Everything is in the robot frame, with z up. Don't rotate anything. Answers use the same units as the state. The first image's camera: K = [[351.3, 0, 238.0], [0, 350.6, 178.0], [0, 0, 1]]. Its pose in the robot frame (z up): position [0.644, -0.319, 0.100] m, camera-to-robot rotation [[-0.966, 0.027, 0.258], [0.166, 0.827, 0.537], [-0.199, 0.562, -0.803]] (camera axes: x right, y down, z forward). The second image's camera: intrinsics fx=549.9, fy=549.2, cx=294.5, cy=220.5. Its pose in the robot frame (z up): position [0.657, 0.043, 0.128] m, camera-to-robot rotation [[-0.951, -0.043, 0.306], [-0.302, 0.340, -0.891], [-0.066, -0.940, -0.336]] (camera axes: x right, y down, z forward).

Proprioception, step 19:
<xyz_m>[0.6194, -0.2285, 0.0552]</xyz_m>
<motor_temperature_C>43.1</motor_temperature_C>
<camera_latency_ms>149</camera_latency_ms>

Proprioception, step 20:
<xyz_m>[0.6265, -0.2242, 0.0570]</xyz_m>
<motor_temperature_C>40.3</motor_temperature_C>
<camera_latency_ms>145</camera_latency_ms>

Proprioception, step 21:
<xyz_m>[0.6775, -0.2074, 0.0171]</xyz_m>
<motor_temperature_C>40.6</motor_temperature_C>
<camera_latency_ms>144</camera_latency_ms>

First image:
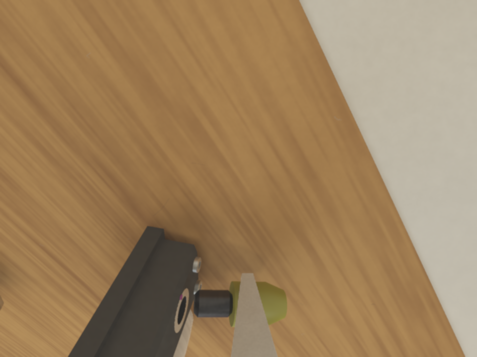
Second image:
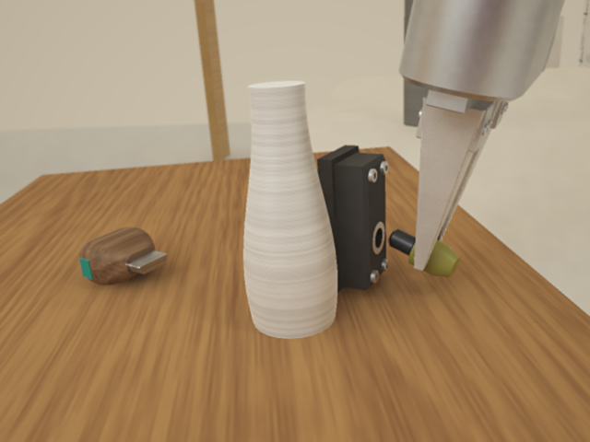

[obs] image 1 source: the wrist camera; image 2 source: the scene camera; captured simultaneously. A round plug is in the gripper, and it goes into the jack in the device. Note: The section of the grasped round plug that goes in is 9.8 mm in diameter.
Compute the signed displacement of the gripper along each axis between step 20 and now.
[0.0510, 0.0168, -0.0399]
